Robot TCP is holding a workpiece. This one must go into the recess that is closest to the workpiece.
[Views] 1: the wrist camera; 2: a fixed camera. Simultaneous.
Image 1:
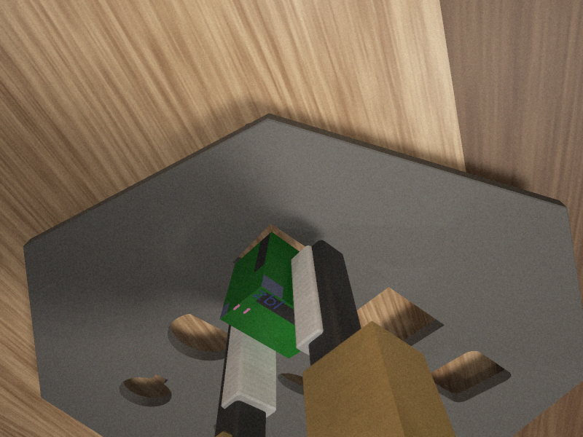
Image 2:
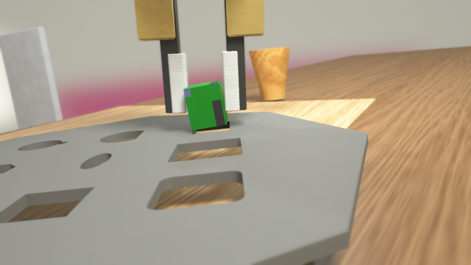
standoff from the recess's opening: 2.1 mm
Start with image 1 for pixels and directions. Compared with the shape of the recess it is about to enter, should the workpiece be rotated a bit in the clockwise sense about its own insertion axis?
No
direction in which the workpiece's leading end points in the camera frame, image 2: [0.18, 0.97, 0.19]
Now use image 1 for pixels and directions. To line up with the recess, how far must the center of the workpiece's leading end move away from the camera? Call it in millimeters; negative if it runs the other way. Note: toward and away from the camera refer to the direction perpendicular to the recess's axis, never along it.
-0.1
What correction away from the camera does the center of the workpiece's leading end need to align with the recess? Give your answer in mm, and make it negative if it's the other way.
-0.1
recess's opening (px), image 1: [284, 264]
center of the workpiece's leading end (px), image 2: [211, 123]
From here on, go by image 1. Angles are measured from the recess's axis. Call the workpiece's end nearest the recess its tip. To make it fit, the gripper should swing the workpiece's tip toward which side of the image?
Left
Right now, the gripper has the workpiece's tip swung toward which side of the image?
Right
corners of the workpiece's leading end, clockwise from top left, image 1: [235, 263], [271, 231], [332, 274], [294, 301]
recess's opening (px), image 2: [211, 127]
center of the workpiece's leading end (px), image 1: [283, 268]
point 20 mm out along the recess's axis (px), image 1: [282, 307]
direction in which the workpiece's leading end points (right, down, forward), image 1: [0.08, -0.60, 0.80]
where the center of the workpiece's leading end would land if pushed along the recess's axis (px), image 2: [211, 127]
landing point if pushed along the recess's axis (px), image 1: [283, 264]
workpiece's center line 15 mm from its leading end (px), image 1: [279, 302]
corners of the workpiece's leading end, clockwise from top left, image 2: [197, 122], [228, 117], [226, 125], [191, 131]
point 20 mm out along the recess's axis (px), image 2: [207, 94]
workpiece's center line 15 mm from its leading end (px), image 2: [206, 99]
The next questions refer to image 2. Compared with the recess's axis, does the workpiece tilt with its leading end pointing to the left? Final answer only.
no
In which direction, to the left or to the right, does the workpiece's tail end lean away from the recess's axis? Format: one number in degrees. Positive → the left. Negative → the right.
4
